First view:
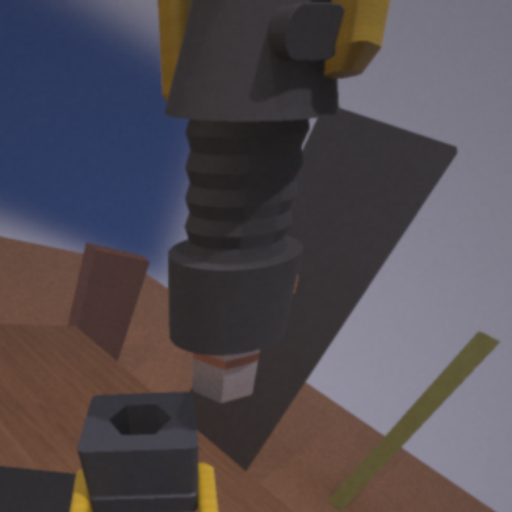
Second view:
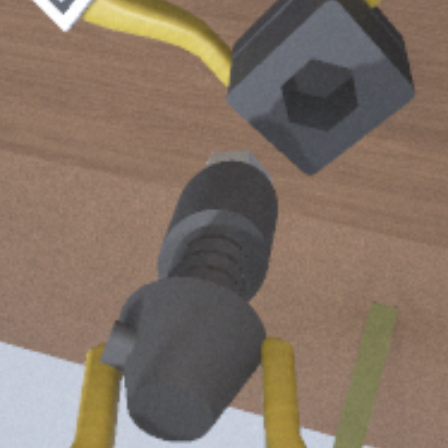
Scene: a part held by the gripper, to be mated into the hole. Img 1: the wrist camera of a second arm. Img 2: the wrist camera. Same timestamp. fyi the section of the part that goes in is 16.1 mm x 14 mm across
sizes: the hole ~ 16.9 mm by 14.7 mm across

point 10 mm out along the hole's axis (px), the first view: (136, 385)

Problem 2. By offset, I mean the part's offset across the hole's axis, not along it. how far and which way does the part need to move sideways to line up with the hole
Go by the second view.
17 mm right

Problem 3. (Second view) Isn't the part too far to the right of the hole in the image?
No

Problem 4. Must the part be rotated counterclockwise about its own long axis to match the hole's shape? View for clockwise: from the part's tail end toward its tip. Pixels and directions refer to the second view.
no
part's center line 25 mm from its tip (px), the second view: (216, 251)
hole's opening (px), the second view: (319, 96)
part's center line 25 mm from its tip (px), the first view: (233, 274)

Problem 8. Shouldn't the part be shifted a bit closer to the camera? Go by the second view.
Yes

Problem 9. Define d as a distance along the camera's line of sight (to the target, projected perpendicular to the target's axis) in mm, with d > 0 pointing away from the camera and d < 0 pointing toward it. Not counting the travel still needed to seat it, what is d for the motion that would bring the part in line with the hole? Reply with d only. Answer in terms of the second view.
-13

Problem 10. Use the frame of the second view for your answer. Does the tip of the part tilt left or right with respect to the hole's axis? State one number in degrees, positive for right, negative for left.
6

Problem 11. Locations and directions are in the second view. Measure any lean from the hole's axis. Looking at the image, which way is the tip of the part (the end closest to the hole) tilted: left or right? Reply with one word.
right
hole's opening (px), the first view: (140, 418)

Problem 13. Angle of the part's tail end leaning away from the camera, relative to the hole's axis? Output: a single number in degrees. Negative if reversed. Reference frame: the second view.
-4

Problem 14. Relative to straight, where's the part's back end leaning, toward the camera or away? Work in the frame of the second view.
It's leaning toward the camera.
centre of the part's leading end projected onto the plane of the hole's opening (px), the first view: (220, 421)
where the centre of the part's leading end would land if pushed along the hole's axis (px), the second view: (239, 149)
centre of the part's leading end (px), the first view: (222, 384)
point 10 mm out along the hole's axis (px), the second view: (320, 123)
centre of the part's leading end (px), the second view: (236, 179)
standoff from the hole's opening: 11 mm

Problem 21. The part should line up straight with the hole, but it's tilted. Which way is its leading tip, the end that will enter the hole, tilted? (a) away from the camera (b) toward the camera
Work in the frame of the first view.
a

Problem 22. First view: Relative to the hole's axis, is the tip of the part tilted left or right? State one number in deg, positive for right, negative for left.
-1

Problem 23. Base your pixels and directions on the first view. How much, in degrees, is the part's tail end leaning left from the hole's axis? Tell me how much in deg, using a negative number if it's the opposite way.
-1
